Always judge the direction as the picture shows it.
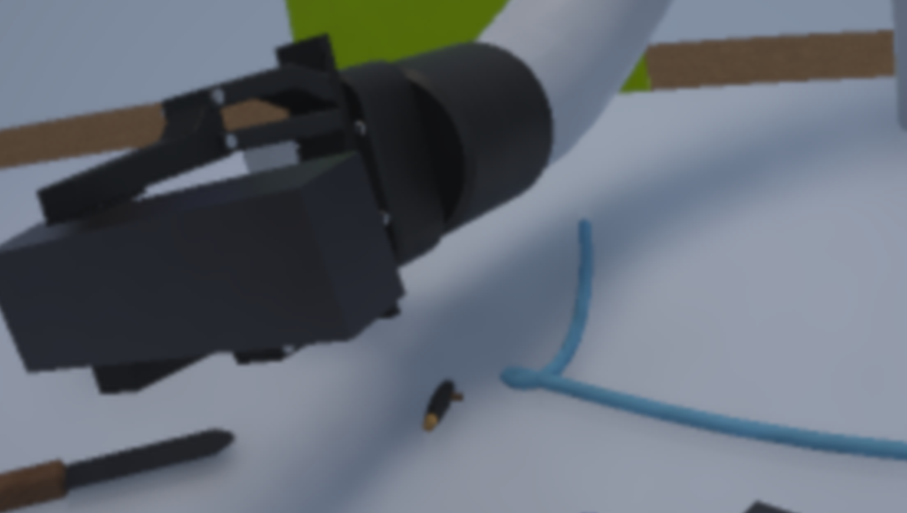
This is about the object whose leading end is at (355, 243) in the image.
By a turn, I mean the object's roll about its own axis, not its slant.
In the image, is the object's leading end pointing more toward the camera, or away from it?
Toward
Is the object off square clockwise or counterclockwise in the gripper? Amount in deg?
6.1° counterclockwise
